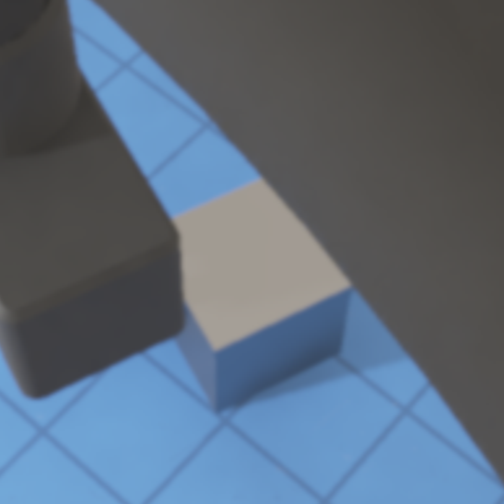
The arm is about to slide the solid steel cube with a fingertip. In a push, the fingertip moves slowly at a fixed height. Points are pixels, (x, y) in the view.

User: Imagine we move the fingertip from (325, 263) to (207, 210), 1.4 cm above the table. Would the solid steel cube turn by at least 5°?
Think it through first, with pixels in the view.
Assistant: In the view, it goes mostly left.
The center of mass is at (246, 294). Projected to the push's height, it's at (245, 312).
The push's line passes above the center of mass.
Pushing left, above the center of mass, turns it counterclockwise.
Answer: Yes.
